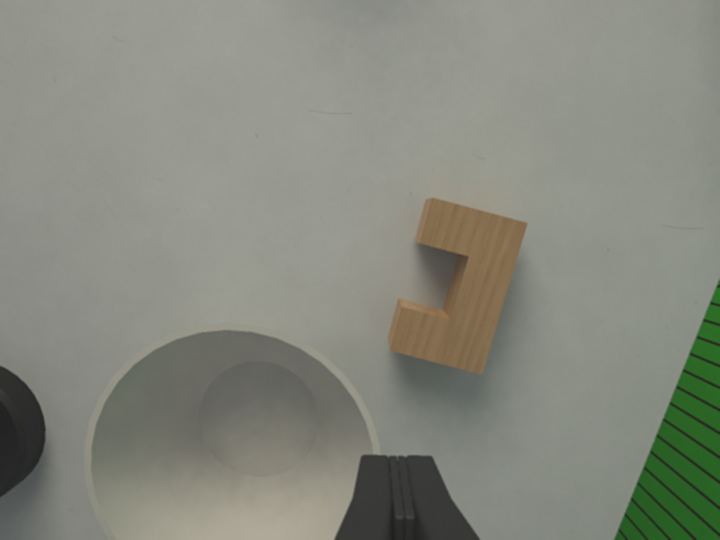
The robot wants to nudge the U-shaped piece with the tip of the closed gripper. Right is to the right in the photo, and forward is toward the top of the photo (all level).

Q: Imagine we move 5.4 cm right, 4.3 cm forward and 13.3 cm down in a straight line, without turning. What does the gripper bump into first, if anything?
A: The U-shaped piece
